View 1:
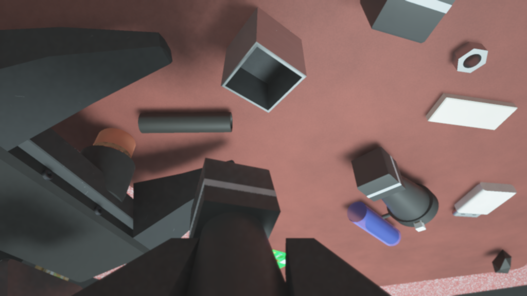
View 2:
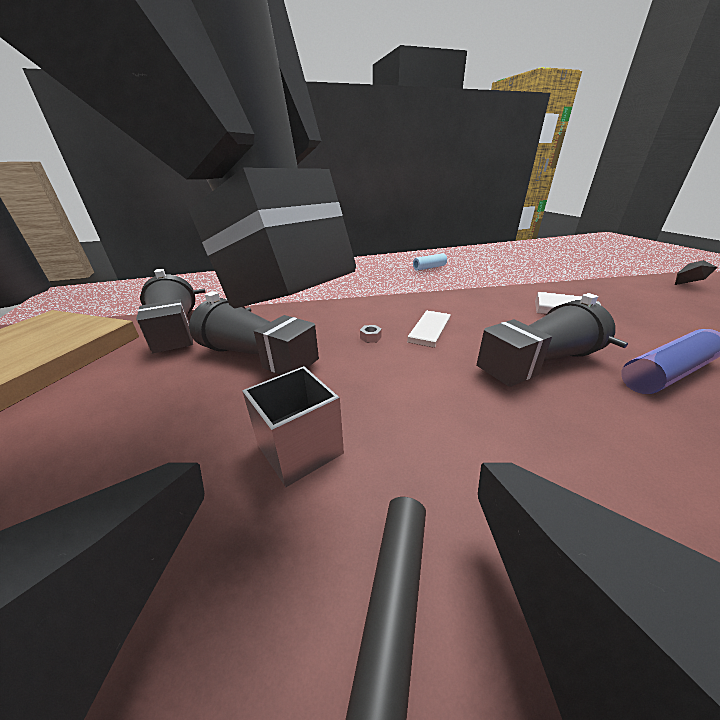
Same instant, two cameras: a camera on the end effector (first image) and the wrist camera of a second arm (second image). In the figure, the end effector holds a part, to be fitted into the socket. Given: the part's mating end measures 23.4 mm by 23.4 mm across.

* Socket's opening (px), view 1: x=263, y=81
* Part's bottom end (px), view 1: x=229, y=187
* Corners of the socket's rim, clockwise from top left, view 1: x=257, y=46, x=302, y=77, x=268, y=110, x=224, y=85
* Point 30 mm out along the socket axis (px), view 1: x=262, y=131
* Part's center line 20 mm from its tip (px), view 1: x=232, y=226
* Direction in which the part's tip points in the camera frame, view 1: [-0.15, -0.51, 0.85]
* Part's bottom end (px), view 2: x=295, y=290
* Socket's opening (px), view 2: x=289, y=393
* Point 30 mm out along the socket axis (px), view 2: x=276, y=319
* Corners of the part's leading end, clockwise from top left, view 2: x=234, y=308, x=298, y=286, x=354, y=271, x=289, y=295
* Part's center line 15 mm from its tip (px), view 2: x=272, y=227
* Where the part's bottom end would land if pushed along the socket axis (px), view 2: x=313, y=422
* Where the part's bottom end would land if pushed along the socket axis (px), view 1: x=236, y=107
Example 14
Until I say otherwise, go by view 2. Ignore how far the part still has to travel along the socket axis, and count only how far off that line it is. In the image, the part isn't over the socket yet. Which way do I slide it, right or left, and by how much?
Left, 6 mm
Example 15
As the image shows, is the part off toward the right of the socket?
Yes
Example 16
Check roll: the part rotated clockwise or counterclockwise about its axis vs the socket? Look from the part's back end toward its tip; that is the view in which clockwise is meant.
Counterclockwise
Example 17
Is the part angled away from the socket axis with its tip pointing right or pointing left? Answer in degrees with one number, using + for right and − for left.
11
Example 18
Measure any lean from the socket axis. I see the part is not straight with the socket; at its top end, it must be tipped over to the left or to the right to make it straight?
It must be tipped to the right.
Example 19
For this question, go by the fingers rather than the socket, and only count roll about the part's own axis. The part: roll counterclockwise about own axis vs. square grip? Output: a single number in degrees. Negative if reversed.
-19
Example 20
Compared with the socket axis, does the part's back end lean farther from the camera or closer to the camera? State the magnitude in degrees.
17 degrees farther
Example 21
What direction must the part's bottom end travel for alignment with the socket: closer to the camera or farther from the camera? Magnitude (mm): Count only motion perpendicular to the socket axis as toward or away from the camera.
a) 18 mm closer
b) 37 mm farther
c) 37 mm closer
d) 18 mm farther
d
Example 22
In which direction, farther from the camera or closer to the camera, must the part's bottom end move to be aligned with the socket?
Farther
